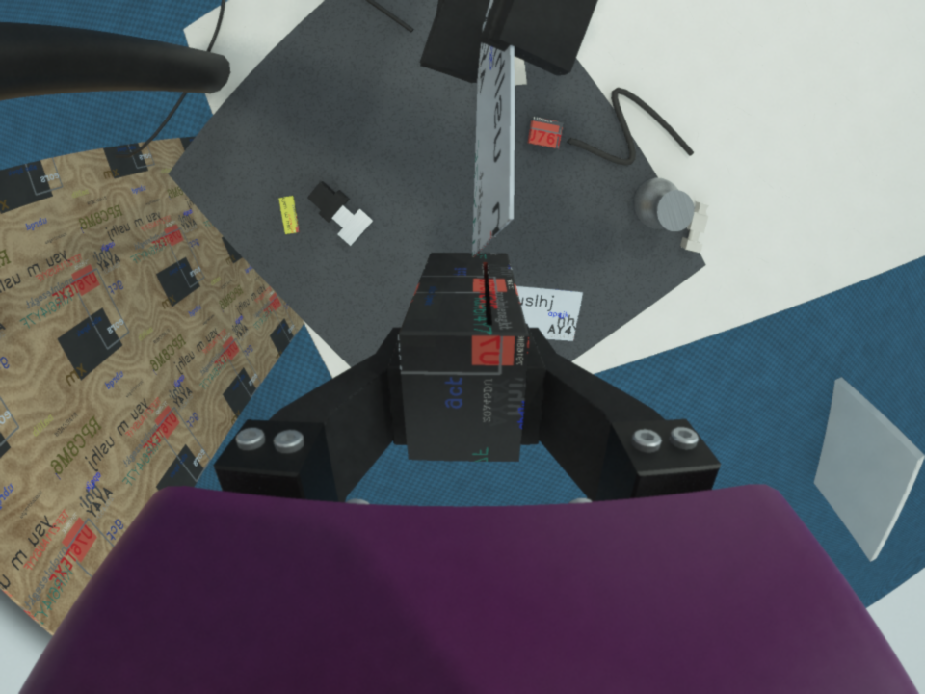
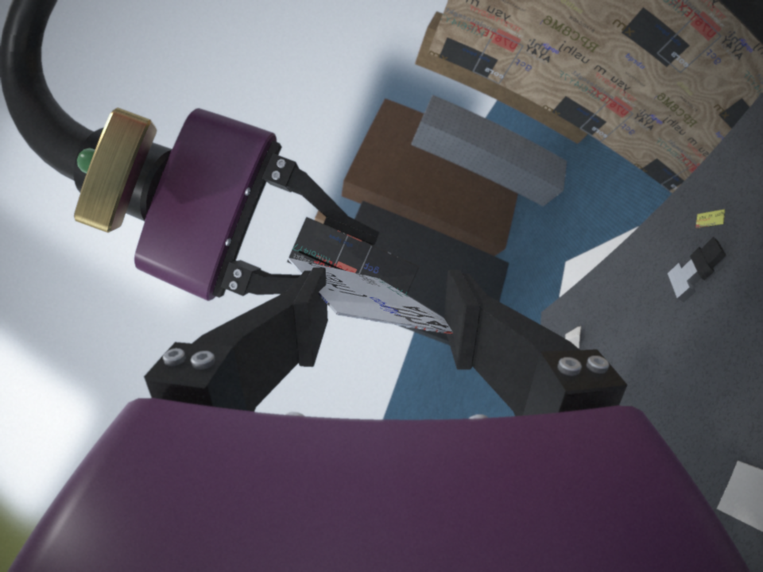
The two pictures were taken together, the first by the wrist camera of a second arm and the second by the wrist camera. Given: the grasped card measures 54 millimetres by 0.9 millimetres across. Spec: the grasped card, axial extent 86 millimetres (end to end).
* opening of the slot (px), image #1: (486, 287)
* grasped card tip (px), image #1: (488, 242)
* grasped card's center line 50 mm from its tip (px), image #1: (491, 81)
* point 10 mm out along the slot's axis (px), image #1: (487, 253)
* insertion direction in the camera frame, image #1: [0.00, 0.90, 0.44]
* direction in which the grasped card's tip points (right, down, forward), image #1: [-0.03, 1.00, 0.05]
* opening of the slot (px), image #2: (341, 270)
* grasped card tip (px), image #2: (335, 269)
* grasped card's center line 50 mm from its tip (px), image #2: (370, 295)
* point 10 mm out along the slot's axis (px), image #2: (340, 270)
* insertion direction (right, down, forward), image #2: [-0.06, -0.09, 0.99]
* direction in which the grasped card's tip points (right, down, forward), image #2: [-0.41, -0.26, 0.88]
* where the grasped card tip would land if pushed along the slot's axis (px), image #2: (337, 268)
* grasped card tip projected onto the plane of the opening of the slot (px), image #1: (487, 290)
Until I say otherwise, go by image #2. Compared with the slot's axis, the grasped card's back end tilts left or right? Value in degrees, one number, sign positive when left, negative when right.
-21
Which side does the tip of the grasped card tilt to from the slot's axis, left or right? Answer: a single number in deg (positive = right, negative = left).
-21
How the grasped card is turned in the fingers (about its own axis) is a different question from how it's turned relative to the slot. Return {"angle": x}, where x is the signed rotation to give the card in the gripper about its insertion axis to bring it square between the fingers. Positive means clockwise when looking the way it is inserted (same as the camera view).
{"angle": -17}
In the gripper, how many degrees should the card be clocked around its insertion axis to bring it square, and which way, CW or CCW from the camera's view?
17° CCW
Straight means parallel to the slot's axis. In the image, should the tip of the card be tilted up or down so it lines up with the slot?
down
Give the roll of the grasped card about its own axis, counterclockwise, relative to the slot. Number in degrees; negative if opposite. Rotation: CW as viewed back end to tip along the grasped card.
8
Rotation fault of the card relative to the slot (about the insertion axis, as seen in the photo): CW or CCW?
CCW
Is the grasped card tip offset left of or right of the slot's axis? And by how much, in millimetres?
left, 2.5 mm
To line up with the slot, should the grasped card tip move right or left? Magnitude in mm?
right, 2.5 mm
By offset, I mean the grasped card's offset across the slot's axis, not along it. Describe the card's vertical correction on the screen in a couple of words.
Move it down
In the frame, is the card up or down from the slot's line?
It's up from the line in the frame.
